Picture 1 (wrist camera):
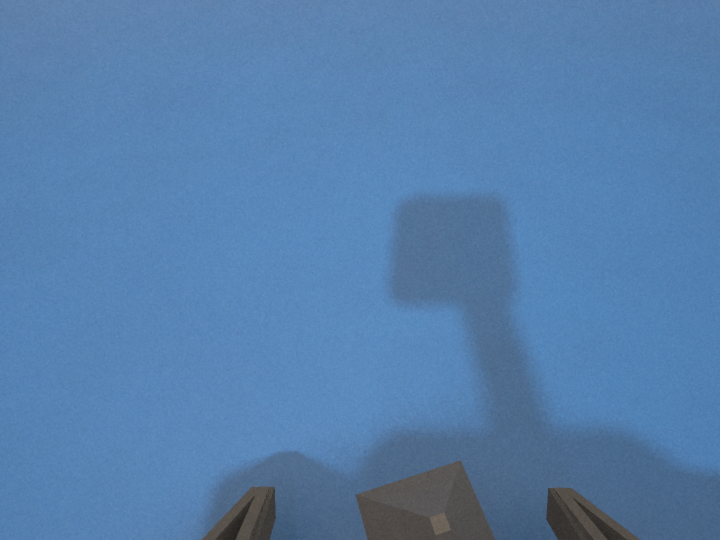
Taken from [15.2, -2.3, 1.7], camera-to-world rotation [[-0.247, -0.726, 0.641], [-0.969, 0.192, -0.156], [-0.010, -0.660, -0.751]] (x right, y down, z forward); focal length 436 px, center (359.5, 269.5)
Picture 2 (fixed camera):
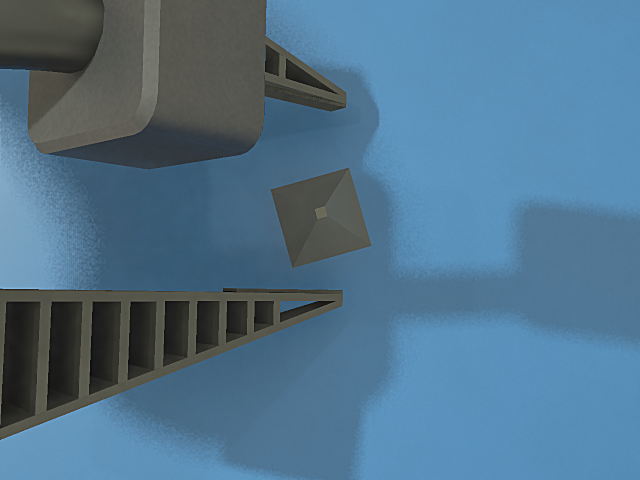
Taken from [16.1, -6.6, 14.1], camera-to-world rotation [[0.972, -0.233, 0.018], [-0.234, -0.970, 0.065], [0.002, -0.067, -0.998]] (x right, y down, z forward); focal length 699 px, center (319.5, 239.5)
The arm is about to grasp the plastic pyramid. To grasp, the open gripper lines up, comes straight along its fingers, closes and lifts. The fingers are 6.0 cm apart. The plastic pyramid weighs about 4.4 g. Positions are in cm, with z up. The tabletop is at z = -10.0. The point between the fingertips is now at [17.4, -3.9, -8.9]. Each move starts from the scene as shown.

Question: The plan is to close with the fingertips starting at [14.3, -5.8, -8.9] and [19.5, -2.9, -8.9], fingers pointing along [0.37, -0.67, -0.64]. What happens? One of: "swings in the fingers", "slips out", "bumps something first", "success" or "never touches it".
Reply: slips out

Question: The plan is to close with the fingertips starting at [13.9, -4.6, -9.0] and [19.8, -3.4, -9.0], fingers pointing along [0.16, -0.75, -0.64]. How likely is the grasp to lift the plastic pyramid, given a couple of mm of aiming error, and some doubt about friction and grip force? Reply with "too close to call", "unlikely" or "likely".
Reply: too close to call

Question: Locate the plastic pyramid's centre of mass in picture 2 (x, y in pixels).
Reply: [320, 216]
